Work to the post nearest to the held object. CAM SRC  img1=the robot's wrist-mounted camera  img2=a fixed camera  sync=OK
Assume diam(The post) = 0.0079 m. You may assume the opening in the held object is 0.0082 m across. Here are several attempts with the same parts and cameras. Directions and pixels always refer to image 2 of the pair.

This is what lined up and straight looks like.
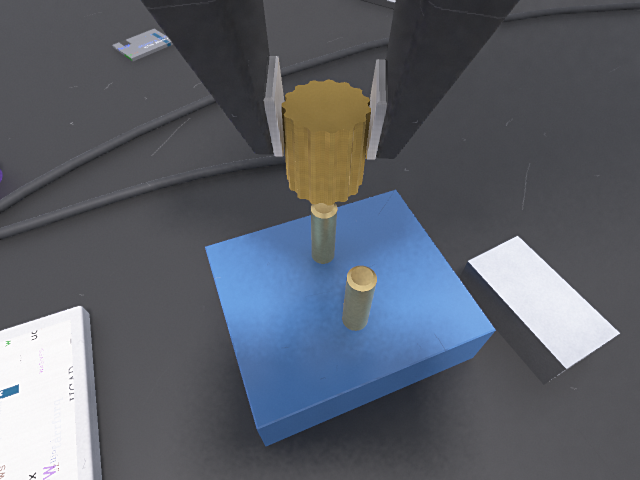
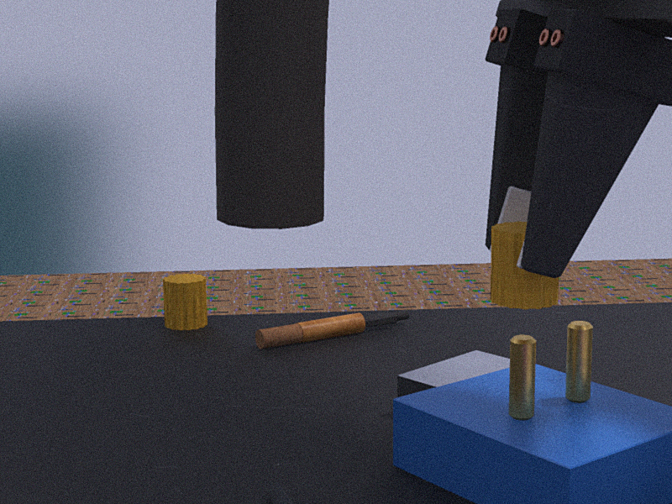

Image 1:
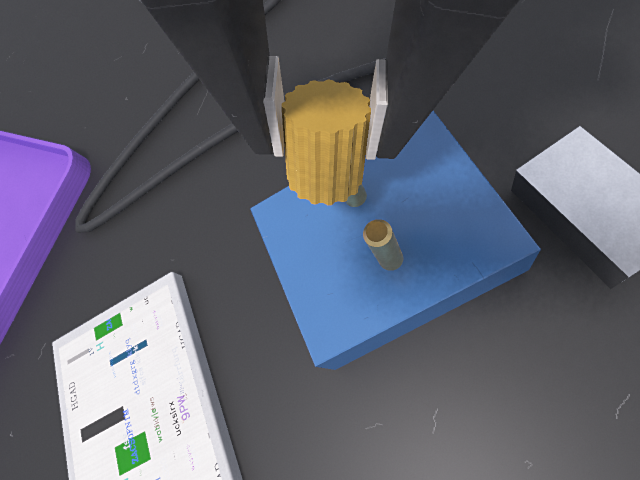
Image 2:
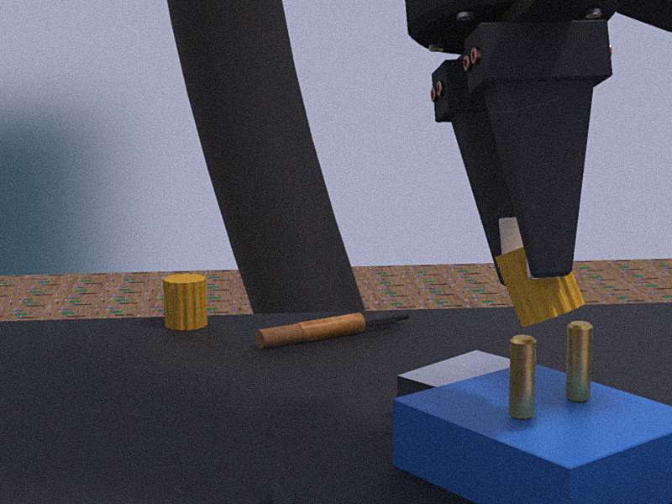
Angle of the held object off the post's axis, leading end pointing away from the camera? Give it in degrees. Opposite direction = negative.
-10.4
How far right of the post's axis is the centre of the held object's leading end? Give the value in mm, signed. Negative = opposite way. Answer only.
8.8
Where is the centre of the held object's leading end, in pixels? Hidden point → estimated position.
[553, 315]
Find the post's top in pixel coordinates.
[523, 337]
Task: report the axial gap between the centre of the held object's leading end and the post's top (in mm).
6.8 mm
